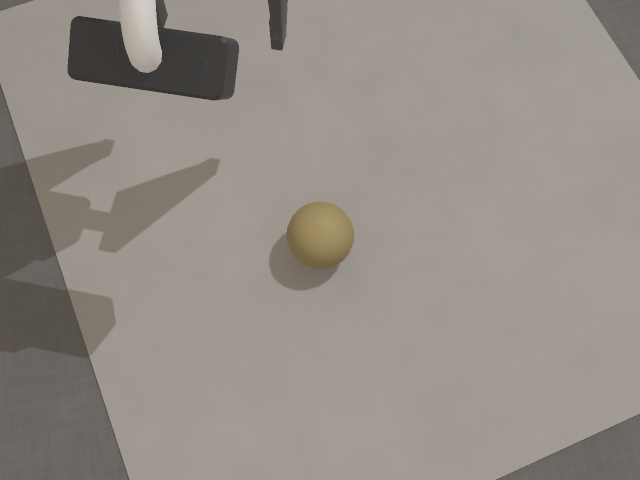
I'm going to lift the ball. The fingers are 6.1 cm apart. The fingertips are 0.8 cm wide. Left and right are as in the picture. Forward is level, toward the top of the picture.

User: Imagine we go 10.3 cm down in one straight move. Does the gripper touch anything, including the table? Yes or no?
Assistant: Yes
